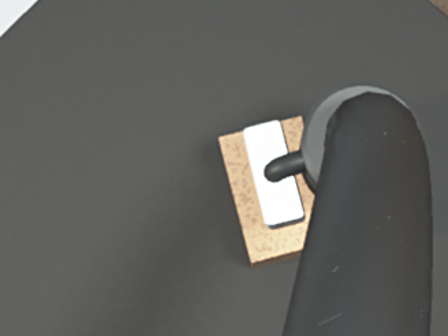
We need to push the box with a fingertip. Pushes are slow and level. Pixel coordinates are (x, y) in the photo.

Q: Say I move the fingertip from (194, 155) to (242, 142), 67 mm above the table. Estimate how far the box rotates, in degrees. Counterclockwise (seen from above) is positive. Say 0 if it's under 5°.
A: -17
